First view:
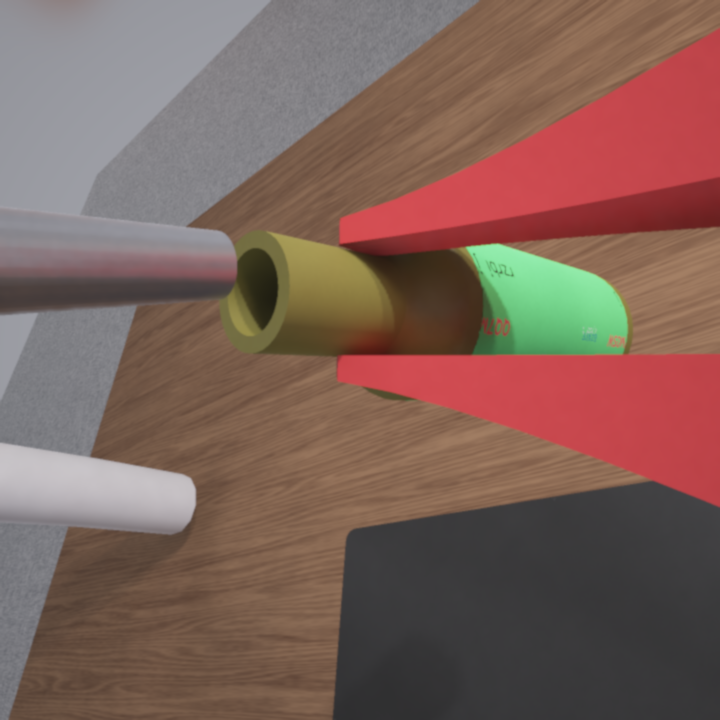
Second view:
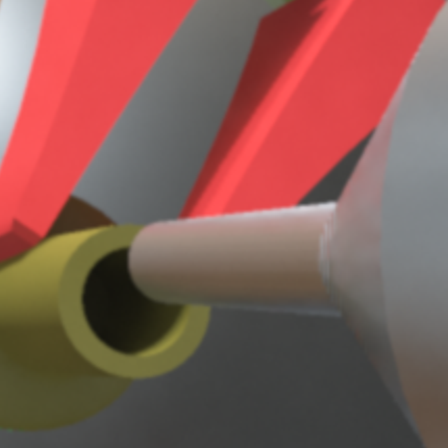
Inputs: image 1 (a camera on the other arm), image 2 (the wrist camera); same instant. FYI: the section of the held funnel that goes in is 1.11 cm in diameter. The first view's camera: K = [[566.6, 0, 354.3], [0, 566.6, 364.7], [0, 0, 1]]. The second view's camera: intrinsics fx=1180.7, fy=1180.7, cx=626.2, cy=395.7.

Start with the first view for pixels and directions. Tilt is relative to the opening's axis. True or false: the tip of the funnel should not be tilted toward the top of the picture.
True
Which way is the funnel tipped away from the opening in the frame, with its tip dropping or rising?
rising
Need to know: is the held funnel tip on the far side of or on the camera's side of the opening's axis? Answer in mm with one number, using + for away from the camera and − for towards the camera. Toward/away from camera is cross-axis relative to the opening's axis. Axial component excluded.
-2.9
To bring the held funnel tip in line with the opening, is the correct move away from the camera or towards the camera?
Away
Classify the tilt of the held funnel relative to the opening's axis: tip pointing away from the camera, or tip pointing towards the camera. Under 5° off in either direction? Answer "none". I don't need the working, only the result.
none
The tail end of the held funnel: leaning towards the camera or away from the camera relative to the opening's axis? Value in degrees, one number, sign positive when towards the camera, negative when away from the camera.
+4
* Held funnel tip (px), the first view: [217, 265]
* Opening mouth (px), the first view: [251, 292]
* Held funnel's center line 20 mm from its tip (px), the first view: [53, 262]
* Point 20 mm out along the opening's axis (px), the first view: [110, 274]
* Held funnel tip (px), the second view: [166, 262]
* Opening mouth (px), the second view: [137, 301]
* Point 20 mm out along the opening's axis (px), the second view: [221, 295]
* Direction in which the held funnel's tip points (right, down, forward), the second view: [-0.80, -0.06, 0.59]
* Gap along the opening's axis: 7.7 mm
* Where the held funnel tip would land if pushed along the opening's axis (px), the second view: [135, 266]
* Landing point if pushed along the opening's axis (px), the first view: [265, 273]
